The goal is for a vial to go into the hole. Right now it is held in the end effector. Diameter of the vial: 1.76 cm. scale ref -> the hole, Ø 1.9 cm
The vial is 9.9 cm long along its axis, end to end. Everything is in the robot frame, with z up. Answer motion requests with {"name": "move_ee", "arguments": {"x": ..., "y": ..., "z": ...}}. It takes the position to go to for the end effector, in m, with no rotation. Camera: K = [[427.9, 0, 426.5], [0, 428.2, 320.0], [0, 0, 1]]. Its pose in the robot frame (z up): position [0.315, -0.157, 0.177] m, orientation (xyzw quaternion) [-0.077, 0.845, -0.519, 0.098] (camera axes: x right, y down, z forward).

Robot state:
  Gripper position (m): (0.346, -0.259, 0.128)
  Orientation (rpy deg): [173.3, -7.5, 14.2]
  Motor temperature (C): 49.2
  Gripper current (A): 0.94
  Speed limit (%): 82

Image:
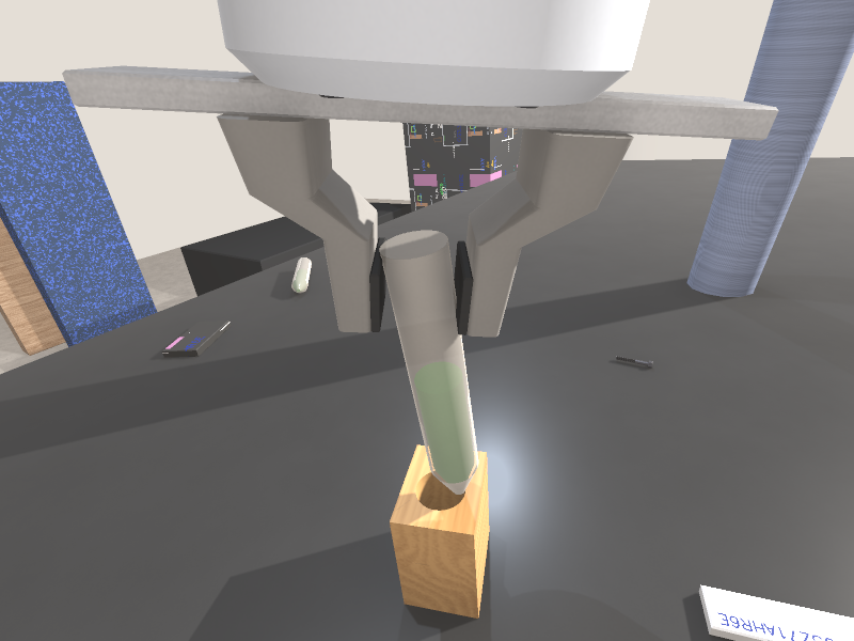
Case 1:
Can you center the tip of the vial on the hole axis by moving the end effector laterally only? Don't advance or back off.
{"name": "move_ee", "arguments": {"x": 0.353, "y": -0.258, "z": 0.128}}
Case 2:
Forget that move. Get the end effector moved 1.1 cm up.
{"name": "move_ee", "arguments": {"x": 0.346, "y": -0.259, "z": 0.139}}
